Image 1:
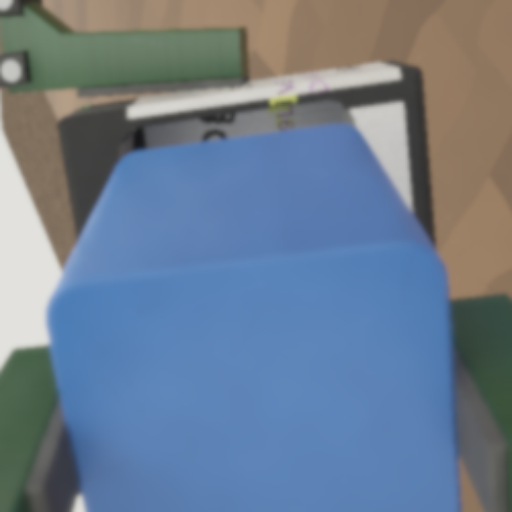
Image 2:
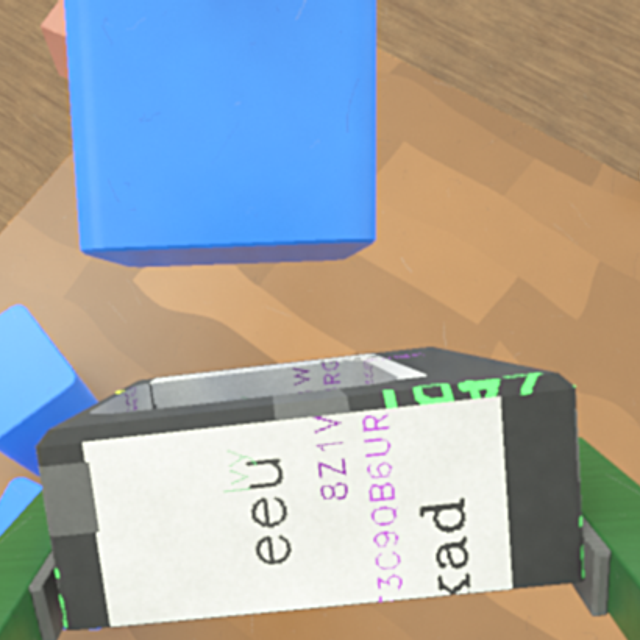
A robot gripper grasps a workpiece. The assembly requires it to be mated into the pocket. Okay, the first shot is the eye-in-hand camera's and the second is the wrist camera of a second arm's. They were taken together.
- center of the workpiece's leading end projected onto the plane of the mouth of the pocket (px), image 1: (249, 230)
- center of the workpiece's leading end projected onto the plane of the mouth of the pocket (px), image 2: (246, 382)
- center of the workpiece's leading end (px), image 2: (232, 257)
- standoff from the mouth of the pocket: 21.2 mm
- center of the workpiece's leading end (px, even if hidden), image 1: (250, 256)

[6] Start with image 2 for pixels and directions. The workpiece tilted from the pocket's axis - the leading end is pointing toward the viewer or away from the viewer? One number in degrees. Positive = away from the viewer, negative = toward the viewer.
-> 1

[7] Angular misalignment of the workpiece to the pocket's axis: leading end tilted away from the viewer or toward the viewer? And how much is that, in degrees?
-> 1 degree away
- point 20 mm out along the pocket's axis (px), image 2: (231, 264)
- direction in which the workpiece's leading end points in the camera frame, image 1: [0.09, -0.34, 0.94]
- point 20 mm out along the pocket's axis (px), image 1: (247, 253)
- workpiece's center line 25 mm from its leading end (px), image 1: (253, 311)
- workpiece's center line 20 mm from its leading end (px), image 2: (228, 131)

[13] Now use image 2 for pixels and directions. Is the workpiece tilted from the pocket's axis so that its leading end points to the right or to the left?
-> left
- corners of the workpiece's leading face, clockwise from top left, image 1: (114, 156), (362, 122), (381, 351), (152, 375)
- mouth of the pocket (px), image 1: (246, 229)
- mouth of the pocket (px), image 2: (245, 382)

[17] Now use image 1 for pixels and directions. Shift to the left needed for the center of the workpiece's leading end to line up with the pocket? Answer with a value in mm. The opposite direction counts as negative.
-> 0.5
